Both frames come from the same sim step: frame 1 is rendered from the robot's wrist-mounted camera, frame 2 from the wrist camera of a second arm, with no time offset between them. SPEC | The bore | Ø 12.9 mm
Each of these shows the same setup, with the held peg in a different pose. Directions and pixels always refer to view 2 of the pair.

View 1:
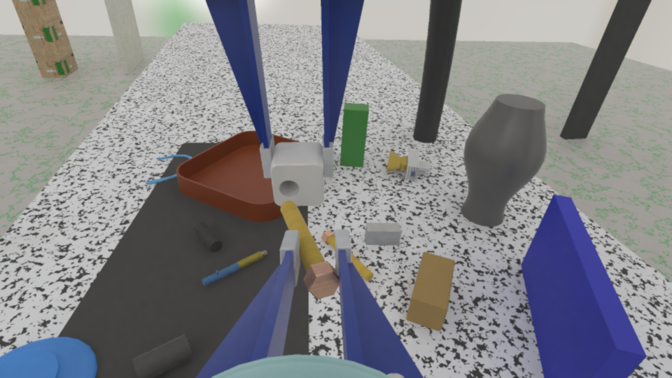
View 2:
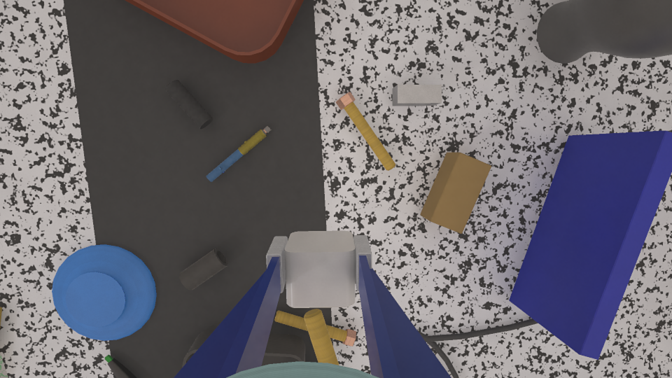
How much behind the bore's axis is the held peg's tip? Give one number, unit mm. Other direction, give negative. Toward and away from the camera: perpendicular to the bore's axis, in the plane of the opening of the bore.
+3.9
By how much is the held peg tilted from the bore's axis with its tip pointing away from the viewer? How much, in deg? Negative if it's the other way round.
+12.0
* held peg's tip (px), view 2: [311, 311]
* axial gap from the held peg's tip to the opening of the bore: 13.7 mm

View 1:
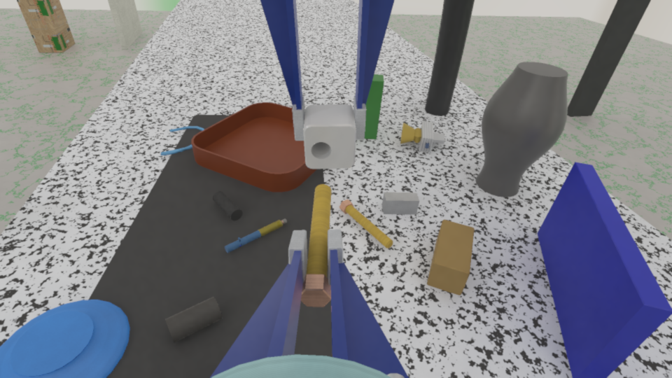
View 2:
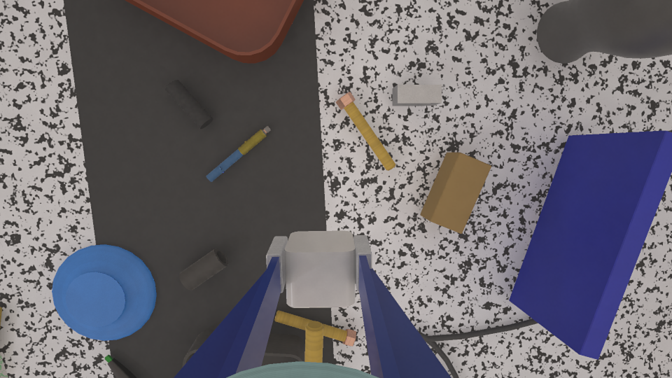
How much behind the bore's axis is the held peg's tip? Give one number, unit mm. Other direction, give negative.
+11.0
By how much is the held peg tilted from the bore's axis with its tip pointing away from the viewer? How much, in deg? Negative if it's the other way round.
+0.3
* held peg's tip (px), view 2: [314, 324]
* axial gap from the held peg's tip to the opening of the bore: 25.2 mm

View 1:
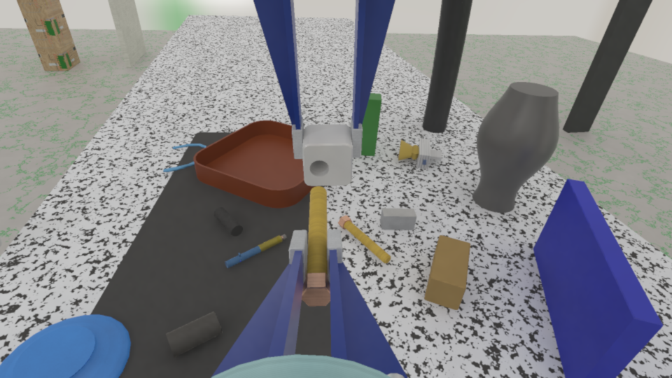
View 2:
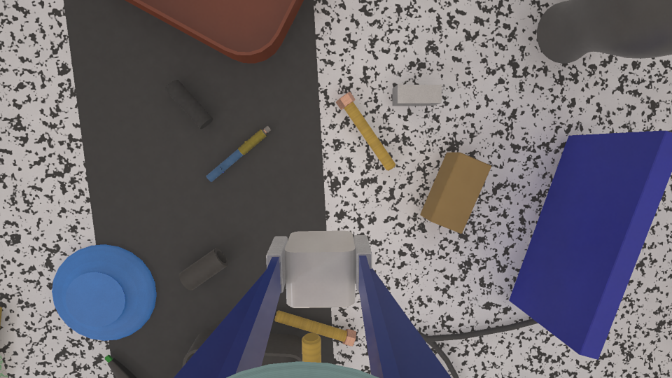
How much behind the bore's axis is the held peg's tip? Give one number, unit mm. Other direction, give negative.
-0.4
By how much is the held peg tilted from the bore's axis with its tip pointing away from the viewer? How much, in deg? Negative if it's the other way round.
0.0
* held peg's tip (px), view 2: [311, 336]
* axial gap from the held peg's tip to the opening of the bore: 25.4 mm
